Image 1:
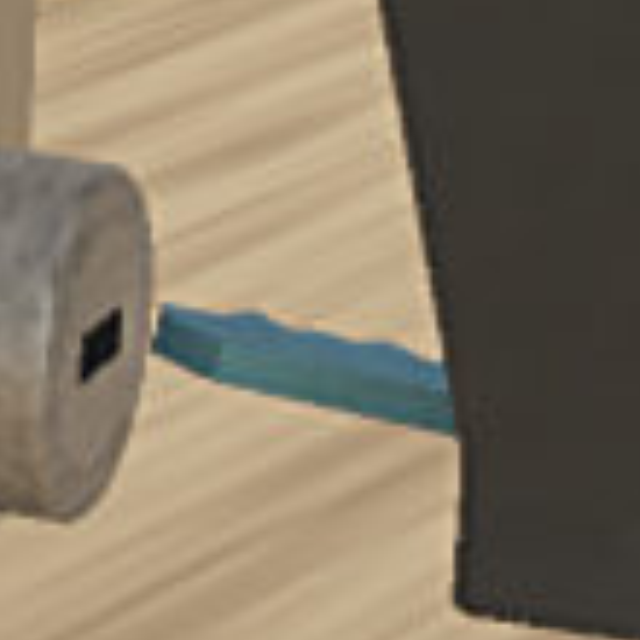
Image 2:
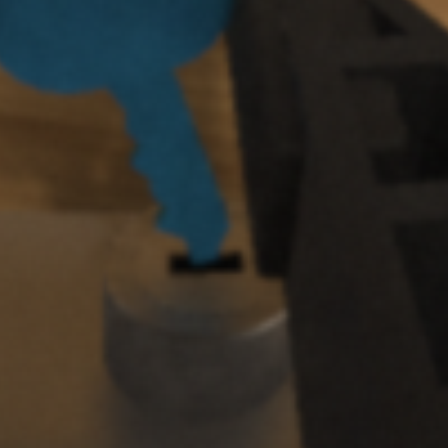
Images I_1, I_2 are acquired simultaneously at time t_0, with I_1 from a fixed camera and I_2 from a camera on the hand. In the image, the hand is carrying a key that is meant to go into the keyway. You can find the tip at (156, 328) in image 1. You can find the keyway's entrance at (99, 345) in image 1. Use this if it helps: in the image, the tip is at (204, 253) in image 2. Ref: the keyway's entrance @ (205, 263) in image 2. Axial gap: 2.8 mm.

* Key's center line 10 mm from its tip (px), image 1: (355, 373)
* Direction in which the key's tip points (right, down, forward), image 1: [-0.97, -0.21, -0.14]
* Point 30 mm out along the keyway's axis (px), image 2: (225, 3)
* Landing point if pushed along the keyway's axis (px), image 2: (203, 273)
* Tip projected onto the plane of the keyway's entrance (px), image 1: (103, 320)
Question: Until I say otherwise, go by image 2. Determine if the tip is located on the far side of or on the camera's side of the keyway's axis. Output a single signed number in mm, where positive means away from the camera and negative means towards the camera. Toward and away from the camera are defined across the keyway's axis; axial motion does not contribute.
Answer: -1.2
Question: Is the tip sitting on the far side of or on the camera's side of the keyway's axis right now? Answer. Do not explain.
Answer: Camera's side
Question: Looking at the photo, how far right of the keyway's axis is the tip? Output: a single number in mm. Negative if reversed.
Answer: -0.2
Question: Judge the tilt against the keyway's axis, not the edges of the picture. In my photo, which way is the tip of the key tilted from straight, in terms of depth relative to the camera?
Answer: Toward the camera
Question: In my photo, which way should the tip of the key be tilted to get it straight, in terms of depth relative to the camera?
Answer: Away from the camera
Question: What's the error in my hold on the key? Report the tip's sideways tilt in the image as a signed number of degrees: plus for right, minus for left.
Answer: 20°
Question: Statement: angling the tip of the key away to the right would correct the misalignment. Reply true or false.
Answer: false
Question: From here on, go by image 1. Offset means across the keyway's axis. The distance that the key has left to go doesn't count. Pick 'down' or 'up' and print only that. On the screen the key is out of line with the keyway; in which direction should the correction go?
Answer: down
